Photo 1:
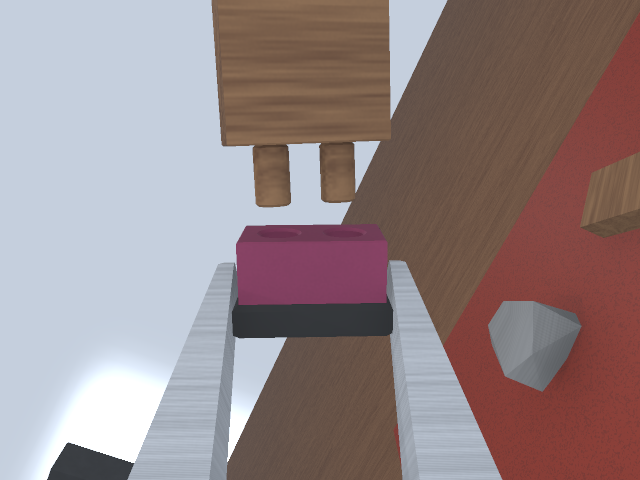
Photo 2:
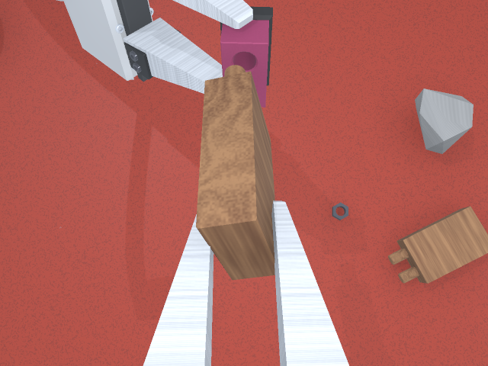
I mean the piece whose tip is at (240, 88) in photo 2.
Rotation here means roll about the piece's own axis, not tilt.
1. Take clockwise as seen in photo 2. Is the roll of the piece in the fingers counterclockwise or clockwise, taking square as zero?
Counterclockwise
